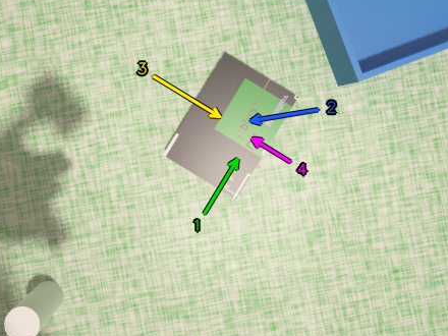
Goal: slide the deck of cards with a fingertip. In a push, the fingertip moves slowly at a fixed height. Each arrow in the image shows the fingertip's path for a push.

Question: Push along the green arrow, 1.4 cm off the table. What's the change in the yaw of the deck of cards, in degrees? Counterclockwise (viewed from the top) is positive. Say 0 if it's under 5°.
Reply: 11
